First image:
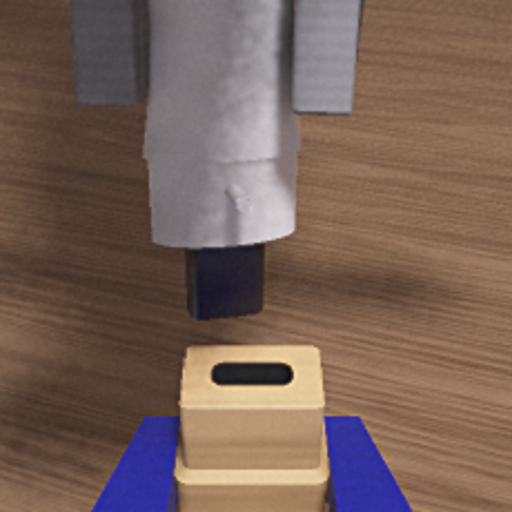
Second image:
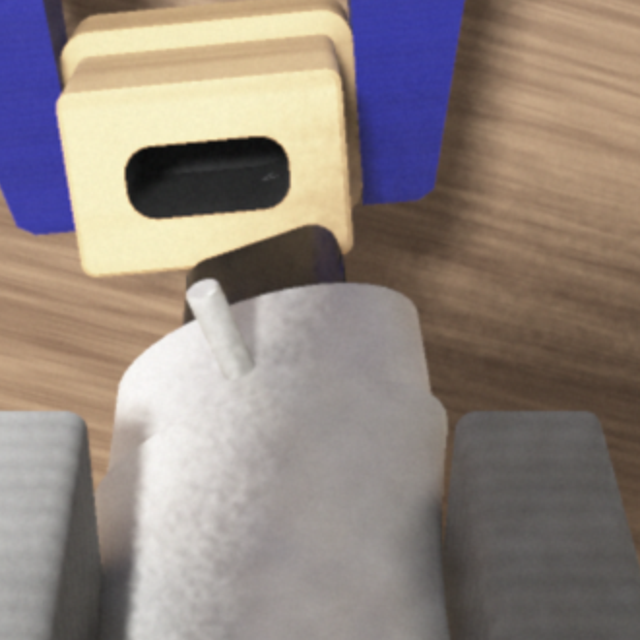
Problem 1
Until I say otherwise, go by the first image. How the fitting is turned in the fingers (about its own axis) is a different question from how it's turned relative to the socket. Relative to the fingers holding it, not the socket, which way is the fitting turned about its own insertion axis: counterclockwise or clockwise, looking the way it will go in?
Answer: Counterclockwise

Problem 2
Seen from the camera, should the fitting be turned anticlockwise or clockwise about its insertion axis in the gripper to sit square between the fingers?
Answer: Clockwise

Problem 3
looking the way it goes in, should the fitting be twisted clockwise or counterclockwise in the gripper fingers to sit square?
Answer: clockwise

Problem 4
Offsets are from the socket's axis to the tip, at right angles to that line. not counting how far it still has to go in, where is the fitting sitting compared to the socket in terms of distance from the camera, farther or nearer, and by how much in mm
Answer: farther, 4.4 mm

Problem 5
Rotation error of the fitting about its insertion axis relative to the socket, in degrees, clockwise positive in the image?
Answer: -15

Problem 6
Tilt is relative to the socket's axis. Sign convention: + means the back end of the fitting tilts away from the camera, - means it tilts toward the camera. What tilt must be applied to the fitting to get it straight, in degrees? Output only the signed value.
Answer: -9

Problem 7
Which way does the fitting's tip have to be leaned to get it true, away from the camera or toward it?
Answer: Away

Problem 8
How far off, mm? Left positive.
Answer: 3.8 mm

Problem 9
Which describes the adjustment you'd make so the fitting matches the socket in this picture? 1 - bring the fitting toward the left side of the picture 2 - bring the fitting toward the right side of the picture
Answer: 2
